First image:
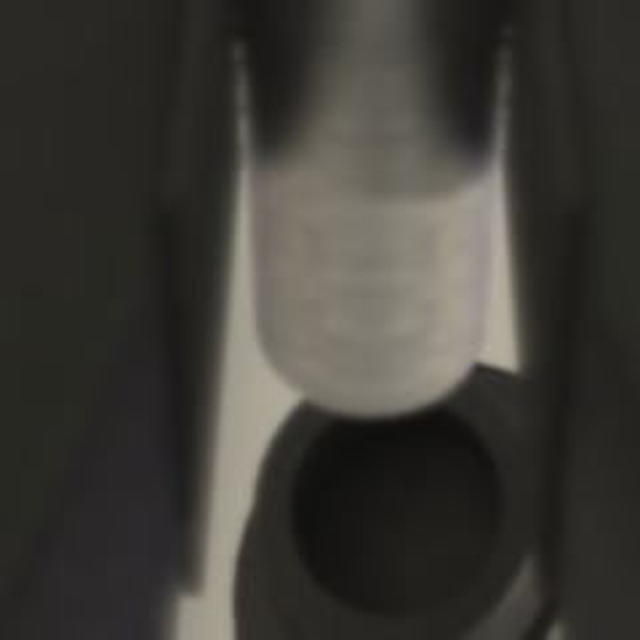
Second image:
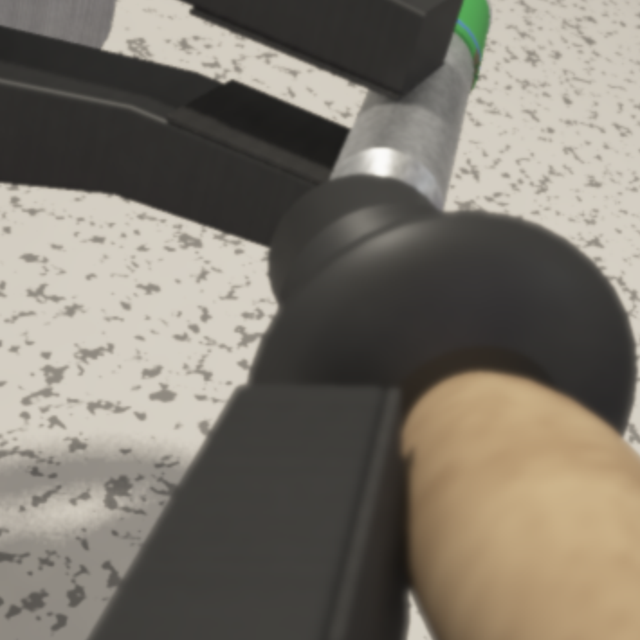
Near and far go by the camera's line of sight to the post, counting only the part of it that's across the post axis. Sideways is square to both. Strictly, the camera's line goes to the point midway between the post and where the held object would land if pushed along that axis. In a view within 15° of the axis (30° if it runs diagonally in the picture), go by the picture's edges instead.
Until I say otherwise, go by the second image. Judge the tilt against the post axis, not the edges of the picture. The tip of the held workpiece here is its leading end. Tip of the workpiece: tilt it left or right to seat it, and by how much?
Right by 19°
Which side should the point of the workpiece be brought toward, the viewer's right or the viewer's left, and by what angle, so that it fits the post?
The viewer's right, 19°
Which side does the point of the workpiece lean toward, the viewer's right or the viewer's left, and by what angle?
The viewer's left, 19°
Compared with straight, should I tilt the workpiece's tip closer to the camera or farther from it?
Closer to the camera.
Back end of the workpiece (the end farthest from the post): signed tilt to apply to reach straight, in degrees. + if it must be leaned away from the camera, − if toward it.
8°
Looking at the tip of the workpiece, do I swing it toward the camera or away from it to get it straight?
Toward
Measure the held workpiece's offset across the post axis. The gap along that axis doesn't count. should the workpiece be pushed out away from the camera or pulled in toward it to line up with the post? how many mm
pushed out away from the camera, 1 mm
